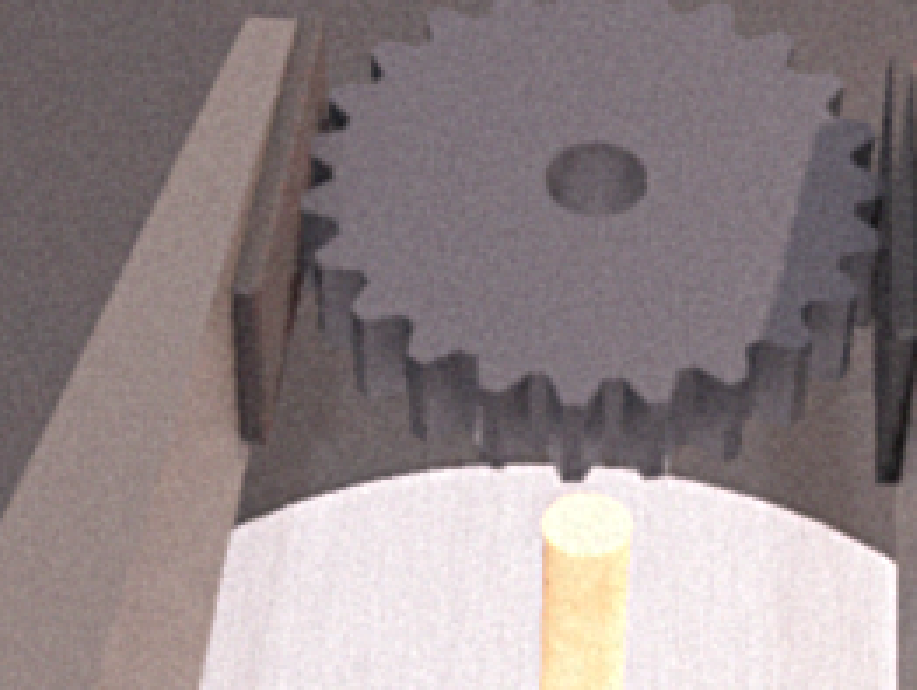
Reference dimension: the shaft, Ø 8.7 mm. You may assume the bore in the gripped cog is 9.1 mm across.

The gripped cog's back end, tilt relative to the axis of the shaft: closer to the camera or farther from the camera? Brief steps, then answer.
If it were straight, the gripped cog would be seen about 50° from end-on
It's seen about 42° from end-on
Its back end leans 50 - 42 = 8° closer to the camera, so its leading end points farther from the camera
Answer: closer
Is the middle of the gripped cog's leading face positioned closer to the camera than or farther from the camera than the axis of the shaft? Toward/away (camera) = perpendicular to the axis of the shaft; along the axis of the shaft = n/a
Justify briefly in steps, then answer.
Leading end at (593, 258), shaft at (587, 524)
Gap along the axis ≈ 39.1 mm
Pushed straight on, it lands at (581, 566)
Its miss has a component of 41.4 px closer to the camera
Scale that way ≈ 7.18 px/mm
Offset = 41.4 / 7.18 = 5.8 mm
Answer: closer
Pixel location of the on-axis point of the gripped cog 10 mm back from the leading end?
(596, 181)
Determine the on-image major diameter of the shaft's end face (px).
87
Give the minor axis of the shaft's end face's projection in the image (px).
61
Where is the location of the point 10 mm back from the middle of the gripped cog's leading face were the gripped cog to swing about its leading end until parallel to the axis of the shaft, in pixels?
(597, 170)
